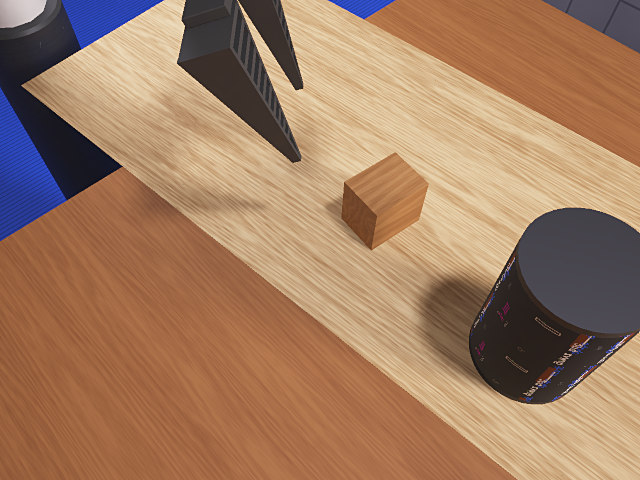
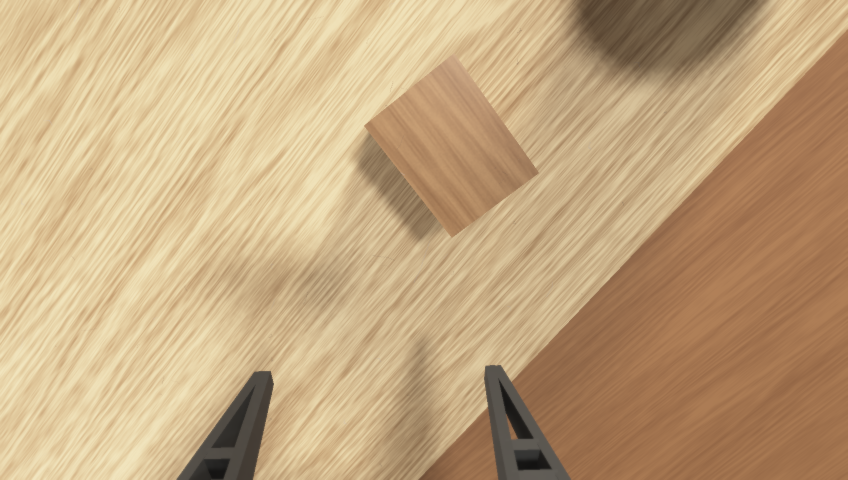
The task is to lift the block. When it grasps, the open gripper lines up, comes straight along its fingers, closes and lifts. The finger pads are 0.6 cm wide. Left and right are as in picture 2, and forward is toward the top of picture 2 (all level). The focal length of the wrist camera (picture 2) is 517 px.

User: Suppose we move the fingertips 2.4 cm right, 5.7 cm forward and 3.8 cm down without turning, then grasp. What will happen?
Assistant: It's held firmly, and lifts cleanly.

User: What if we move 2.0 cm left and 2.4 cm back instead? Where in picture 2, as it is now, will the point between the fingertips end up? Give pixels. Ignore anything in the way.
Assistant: (313, 446)

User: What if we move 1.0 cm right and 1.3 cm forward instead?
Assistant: (414, 332)

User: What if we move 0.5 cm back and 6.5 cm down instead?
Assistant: (387, 305)

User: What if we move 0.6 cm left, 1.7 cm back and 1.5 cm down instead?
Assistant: (365, 399)

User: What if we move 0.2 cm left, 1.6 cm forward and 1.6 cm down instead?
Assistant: (375, 302)

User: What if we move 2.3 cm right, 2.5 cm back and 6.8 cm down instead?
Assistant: (441, 346)

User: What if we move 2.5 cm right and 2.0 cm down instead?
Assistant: (459, 342)
